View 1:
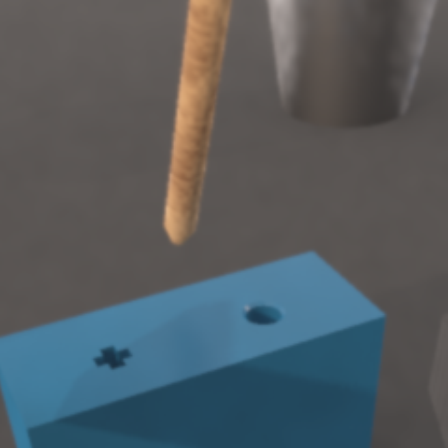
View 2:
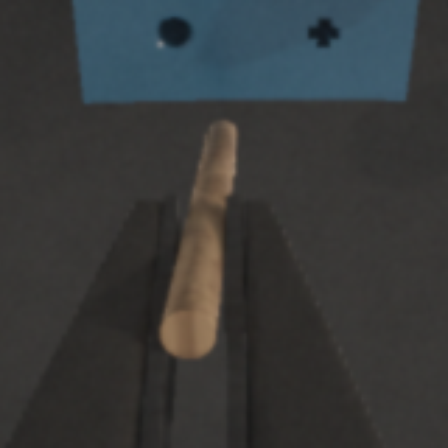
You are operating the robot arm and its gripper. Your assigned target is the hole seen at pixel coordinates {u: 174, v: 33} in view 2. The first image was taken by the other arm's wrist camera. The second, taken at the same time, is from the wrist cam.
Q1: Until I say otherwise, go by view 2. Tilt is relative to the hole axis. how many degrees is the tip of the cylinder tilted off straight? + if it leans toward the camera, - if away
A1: -16°

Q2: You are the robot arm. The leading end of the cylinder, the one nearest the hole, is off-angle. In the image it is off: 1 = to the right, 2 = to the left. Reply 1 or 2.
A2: 1

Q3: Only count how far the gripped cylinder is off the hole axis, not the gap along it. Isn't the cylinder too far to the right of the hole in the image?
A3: Yes

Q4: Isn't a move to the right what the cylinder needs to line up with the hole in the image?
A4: No

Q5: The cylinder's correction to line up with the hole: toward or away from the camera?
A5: Toward
